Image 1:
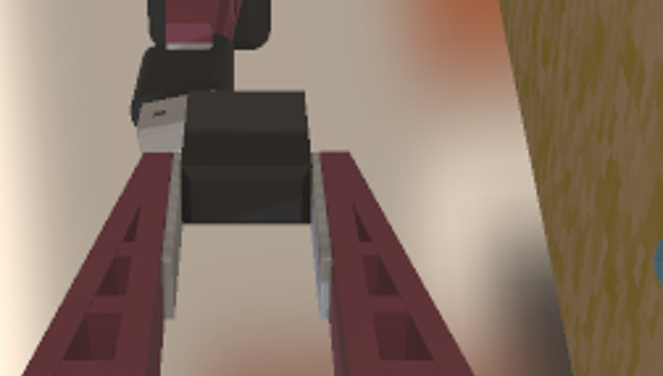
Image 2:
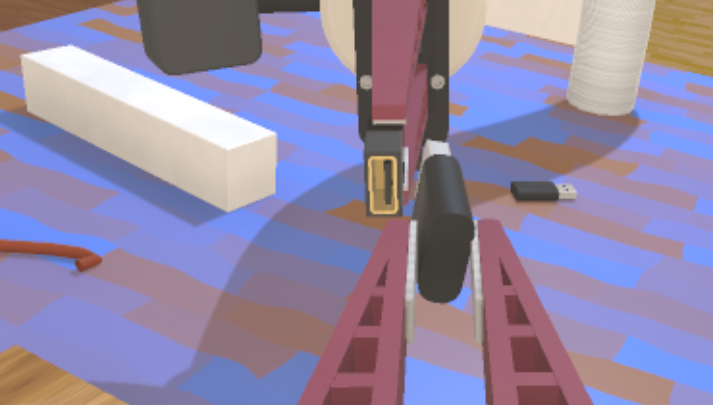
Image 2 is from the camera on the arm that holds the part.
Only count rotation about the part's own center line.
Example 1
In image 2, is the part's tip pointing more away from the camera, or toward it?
away

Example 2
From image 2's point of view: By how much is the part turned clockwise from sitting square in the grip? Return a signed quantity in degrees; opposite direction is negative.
+12
